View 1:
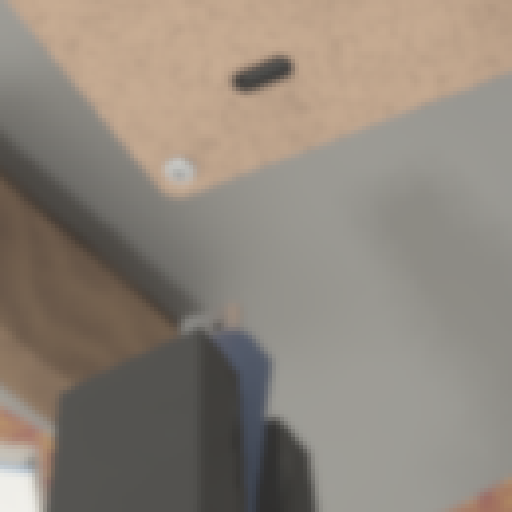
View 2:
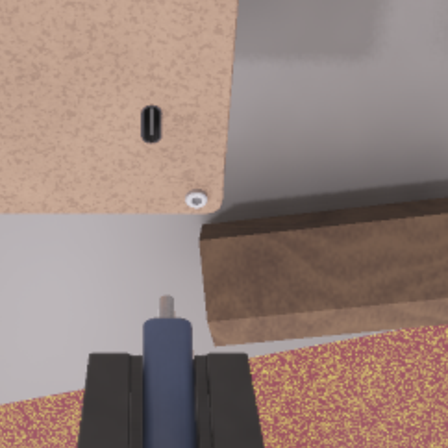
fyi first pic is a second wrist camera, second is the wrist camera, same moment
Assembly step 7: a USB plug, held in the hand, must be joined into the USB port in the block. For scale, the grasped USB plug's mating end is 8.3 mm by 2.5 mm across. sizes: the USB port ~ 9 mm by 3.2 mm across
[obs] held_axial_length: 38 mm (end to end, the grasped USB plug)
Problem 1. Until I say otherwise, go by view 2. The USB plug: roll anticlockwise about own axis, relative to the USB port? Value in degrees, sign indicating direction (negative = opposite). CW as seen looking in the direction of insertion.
0

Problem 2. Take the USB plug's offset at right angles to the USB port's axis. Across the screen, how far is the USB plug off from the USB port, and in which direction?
2.2 mm to the right

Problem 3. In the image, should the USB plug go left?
Yes

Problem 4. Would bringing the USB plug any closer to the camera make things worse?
No

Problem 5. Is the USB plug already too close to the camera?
No
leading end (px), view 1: (213, 316)
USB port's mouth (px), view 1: (262, 74)
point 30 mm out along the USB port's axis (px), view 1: (238, 223)
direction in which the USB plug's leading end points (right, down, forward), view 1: [0.15, -0.67, 0.72]
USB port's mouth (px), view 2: (151, 124)
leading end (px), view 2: (166, 309)
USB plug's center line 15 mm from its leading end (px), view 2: (167, 386)
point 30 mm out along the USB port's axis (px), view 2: (152, 240)
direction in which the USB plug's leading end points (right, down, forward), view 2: [0.00, -0.74, 0.67]
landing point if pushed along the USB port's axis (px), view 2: (163, 137)
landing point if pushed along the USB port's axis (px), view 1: (251, 94)

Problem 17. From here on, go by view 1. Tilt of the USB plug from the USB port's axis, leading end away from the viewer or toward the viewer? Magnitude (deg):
0°

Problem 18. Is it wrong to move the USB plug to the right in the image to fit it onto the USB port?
No

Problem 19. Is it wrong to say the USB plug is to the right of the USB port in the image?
Yes

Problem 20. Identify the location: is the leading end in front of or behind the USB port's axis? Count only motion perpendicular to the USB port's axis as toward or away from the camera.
behind
